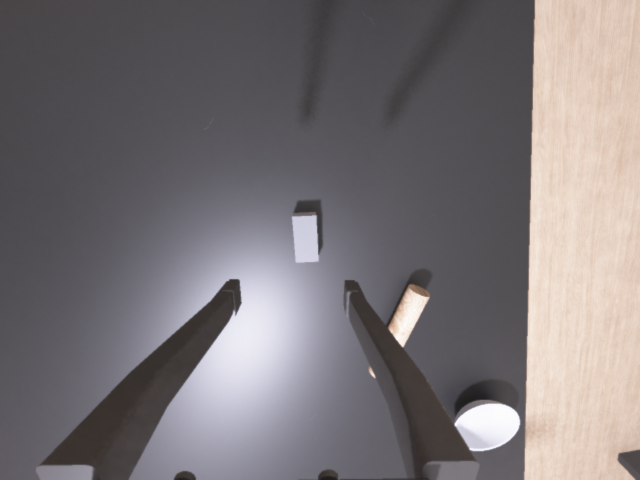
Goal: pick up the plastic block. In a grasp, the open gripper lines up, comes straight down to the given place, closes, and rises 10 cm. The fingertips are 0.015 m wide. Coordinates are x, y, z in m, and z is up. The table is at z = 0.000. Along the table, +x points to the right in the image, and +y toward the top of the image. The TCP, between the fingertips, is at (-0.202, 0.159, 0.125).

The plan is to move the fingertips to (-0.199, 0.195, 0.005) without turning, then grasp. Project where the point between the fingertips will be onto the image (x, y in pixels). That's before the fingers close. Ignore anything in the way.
(303, 198)

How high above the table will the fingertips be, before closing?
0.005 m

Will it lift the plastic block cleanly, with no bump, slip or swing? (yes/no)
no

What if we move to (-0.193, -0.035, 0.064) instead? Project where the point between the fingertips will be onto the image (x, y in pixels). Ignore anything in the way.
(311, 418)

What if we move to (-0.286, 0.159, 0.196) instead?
(58, 390)

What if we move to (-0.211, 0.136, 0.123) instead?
(280, 320)

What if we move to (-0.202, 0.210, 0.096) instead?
(293, 203)

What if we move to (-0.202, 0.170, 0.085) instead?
(296, 252)

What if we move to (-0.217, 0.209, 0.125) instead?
(263, 215)

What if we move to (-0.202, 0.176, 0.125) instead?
(291, 267)

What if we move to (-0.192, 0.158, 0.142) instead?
(307, 307)
